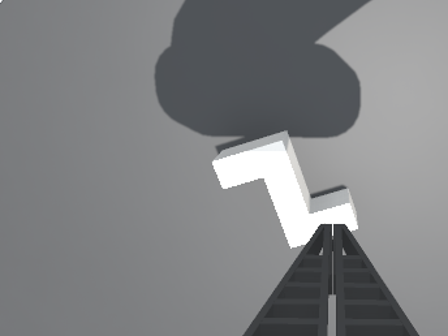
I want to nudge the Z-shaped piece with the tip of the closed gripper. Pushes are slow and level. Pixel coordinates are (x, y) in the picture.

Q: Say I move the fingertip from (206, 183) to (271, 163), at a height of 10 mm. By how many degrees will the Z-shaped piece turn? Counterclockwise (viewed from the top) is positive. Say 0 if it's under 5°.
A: -26
